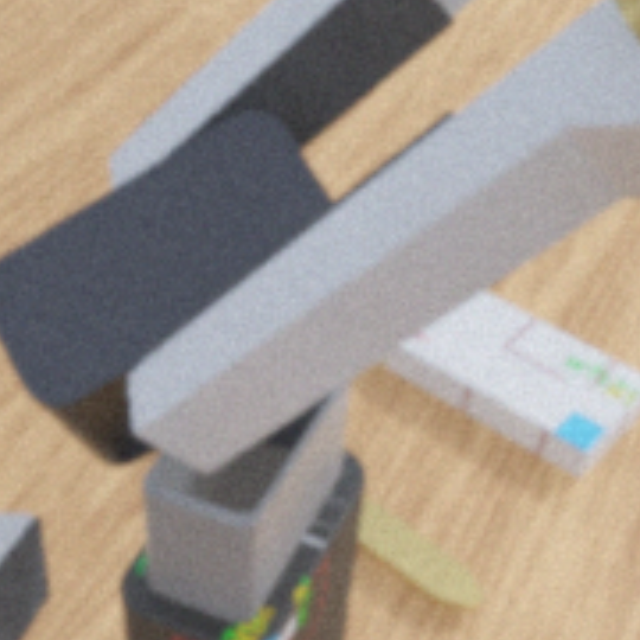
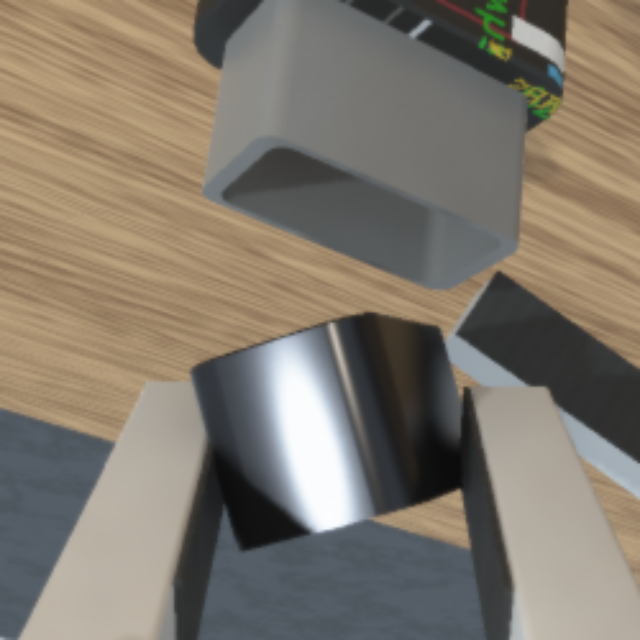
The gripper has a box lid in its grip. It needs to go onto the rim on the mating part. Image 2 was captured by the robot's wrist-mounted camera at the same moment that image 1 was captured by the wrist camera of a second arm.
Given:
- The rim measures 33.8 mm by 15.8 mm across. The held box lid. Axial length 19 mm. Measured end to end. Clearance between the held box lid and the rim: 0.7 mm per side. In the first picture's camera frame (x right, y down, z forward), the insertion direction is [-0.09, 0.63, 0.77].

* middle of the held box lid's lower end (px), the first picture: (205, 335)
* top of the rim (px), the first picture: (251, 424)
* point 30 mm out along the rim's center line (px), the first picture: (256, 228)
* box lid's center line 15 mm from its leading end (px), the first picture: (167, 274)
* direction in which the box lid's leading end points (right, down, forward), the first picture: [0.16, 0.26, 0.95]
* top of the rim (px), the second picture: (362, 220)
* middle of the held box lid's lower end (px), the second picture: (324, 345)
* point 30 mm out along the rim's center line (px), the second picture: (333, 475)
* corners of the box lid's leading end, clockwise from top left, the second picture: (173, 369), (364, 308), (447, 326), (295, 373)
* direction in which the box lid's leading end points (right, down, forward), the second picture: [-0.26, -0.96, 0.05]
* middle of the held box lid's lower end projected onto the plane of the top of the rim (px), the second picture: (337, 243)
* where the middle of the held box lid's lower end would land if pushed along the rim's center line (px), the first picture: (206, 412)
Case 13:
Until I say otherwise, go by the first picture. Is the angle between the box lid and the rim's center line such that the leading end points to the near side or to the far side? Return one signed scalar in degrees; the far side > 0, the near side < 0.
24
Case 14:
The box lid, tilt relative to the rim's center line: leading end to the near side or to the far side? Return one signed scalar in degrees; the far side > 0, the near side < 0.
24
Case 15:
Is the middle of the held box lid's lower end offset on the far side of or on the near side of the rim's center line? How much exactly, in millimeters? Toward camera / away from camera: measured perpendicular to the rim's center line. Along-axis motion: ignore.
far side, 2.1 mm
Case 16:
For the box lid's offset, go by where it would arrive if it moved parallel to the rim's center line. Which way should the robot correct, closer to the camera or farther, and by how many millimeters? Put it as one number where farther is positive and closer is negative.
-2.1 mm
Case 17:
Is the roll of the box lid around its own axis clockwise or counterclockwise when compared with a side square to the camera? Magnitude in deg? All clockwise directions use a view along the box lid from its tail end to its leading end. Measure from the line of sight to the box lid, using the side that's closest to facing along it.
clockwise, 1°
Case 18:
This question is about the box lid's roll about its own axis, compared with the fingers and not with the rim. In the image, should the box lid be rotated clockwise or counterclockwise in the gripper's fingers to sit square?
clockwise
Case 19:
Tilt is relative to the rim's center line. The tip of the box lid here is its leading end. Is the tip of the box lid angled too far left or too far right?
Too far right
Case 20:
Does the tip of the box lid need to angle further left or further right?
Further left
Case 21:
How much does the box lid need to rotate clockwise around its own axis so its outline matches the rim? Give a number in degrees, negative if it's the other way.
-39
